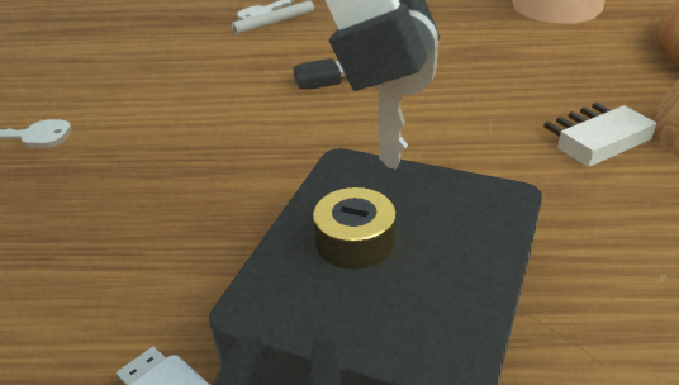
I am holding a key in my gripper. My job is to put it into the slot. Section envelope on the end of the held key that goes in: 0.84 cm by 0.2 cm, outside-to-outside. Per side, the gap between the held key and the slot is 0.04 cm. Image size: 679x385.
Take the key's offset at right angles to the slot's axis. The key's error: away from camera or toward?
Toward the camera.

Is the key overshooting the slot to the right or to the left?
right

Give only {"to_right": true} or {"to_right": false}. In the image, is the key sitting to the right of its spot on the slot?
{"to_right": true}
